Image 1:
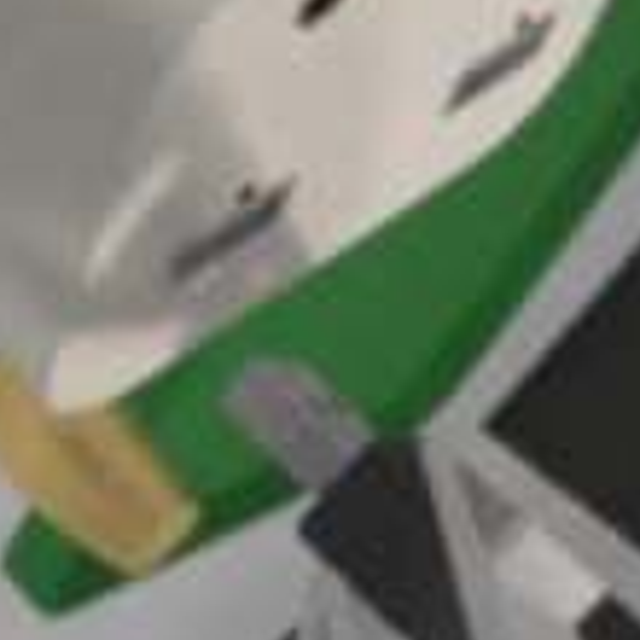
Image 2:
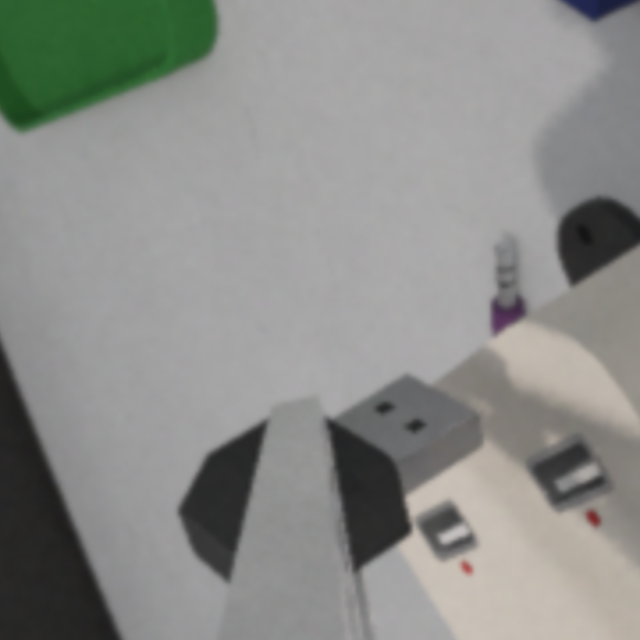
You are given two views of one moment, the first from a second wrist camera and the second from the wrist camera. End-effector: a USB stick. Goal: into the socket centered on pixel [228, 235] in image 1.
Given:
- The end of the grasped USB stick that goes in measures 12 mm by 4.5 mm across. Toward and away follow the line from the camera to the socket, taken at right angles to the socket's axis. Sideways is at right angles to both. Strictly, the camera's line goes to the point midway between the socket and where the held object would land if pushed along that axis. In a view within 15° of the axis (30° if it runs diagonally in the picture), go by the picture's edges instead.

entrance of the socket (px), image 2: (567, 474)
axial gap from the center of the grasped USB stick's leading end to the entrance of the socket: 7.1 mm
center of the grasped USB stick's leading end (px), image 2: (446, 407)
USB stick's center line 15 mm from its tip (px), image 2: (332, 479)
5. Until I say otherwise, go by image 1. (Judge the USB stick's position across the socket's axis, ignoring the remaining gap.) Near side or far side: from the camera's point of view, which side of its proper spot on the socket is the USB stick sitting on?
Far side
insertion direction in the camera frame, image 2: [0.81, -0.47, 0.34]
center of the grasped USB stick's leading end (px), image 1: (260, 380)
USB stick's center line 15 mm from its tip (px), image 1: (389, 505)
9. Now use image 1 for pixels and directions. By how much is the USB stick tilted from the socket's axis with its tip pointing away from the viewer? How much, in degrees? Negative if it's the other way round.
0.0
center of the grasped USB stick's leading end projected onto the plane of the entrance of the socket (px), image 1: (202, 323)
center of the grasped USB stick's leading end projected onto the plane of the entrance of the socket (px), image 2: (496, 376)
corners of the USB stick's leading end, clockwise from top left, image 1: (252, 358), (302, 361), (268, 400), (216, 400)
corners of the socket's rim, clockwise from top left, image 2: (529, 466), (581, 440), (608, 482), (554, 506)
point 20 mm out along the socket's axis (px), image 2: (422, 574)
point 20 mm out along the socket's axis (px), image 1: (407, 407)
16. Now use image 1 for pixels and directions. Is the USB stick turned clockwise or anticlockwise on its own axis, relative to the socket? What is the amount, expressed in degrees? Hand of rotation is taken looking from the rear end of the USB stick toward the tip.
39.4° clockwise
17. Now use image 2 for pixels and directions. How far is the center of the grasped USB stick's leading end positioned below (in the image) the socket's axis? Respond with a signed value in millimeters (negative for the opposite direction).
-12.9
